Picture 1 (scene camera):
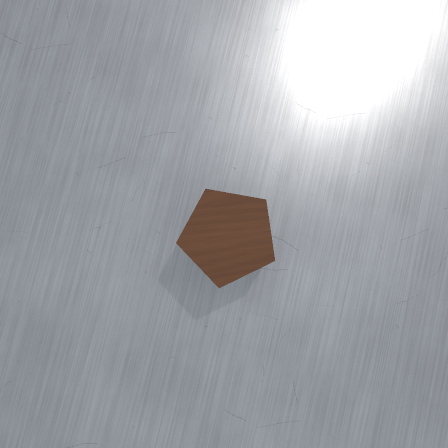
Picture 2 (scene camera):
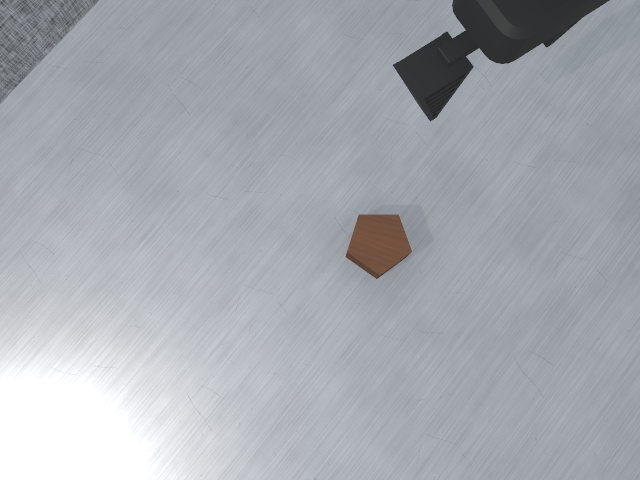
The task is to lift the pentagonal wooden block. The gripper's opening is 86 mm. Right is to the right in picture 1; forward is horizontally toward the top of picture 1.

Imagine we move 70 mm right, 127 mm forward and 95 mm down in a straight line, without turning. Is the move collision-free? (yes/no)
yes
